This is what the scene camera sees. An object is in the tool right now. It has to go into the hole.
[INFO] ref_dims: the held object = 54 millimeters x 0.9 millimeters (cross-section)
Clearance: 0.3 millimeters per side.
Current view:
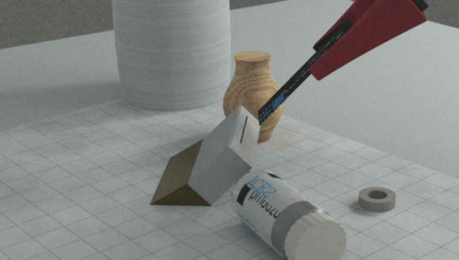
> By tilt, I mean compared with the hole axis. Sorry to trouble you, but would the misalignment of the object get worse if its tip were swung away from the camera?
No
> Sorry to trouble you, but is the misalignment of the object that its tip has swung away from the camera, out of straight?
No
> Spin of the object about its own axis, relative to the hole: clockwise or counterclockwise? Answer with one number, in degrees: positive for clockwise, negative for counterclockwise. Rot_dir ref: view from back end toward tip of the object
3.3
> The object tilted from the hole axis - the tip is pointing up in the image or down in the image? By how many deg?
2.2° down
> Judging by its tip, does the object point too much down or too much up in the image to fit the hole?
down
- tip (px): (258, 118)
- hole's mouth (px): (244, 129)
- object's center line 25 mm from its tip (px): (282, 93)
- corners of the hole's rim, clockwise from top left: (246, 115), (247, 117), (241, 143), (239, 142)
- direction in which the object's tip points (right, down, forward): [-0.69, 0.70, 0.16]
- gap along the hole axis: 14 mm
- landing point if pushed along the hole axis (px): (245, 130)
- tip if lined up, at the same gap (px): (257, 116)
